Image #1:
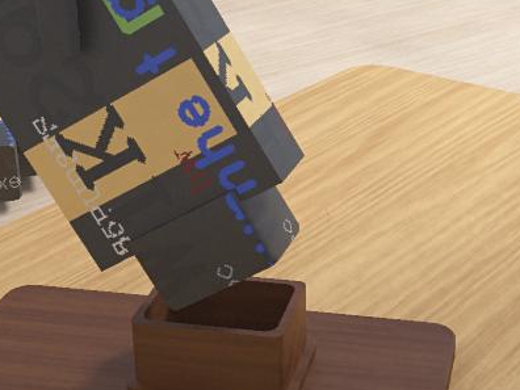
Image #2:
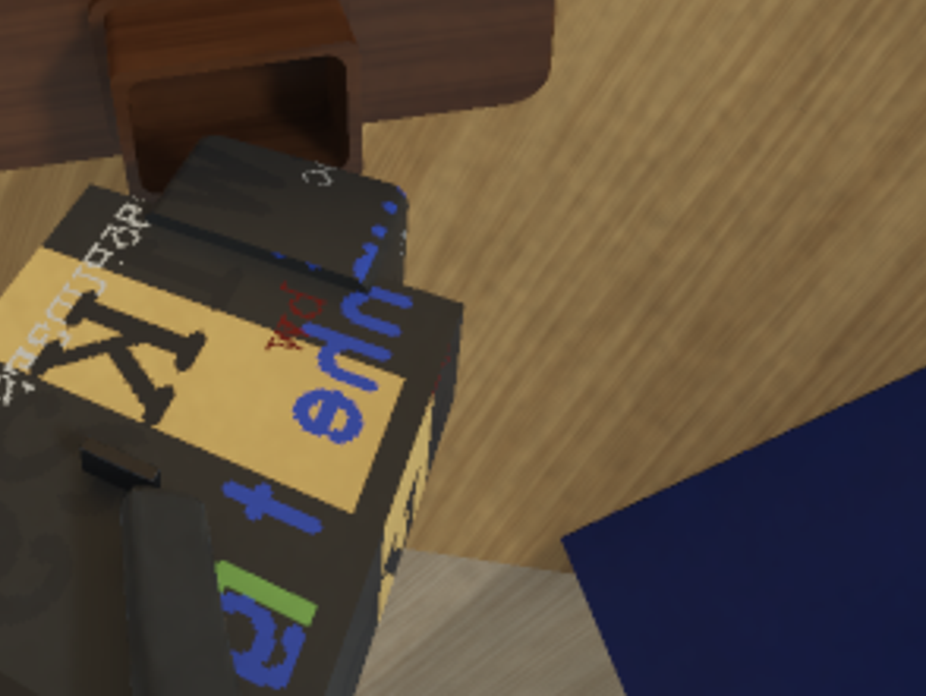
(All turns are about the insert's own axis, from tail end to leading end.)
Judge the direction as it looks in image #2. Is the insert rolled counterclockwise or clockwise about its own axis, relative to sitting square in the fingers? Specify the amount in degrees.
counterclockwise, 18.5°

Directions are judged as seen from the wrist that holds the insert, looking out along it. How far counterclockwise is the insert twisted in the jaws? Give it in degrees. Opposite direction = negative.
18.5

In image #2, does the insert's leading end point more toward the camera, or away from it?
away

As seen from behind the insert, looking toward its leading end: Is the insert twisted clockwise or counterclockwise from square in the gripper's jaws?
counterclockwise

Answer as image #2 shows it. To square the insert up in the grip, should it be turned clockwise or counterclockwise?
clockwise
